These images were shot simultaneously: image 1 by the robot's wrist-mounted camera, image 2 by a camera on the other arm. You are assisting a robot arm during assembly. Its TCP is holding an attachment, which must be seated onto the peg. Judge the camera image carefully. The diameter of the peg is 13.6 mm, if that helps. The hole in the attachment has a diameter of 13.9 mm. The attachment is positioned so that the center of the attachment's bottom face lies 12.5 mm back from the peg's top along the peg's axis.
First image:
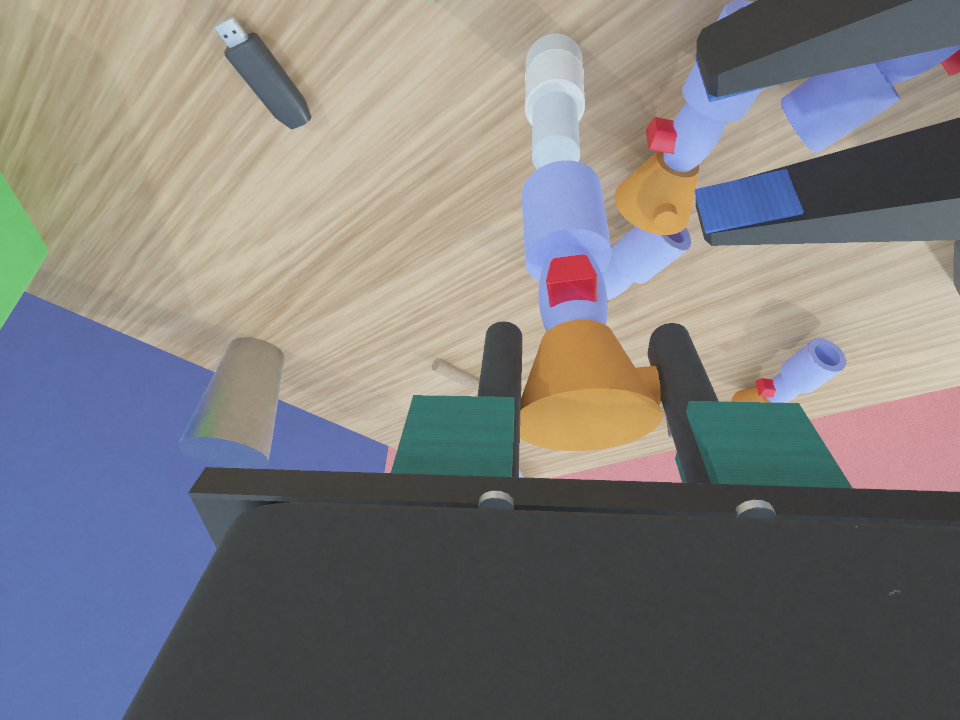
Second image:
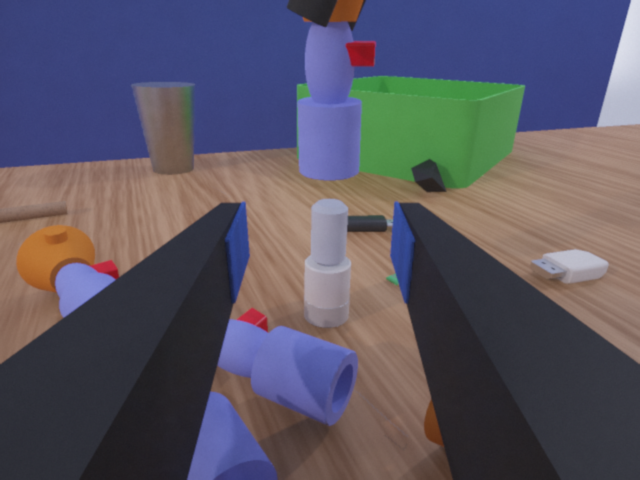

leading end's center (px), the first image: (560, 192)
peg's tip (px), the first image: (555, 160)
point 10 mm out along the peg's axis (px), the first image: (556, 184)
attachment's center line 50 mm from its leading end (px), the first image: (577, 347)
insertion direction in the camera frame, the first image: [0.06, -0.85, 0.52]
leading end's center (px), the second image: (329, 170)
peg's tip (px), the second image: (330, 202)
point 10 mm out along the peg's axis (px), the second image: (330, 176)
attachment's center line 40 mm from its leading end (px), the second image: (329, 49)
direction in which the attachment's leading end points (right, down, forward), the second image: [0.00, 0.89, 0.46]
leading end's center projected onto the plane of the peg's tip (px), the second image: (328, 203)
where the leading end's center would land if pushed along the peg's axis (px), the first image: (560, 162)

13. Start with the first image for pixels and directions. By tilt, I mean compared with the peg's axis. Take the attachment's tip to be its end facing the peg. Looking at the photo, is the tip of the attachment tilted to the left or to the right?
To the left.

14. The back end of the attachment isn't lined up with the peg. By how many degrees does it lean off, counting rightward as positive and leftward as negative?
+3°

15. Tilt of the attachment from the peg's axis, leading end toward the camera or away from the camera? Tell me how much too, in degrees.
toward, 1 deg

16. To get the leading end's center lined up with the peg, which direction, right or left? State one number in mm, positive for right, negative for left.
-1

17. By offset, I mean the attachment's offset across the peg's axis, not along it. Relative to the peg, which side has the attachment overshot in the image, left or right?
Right
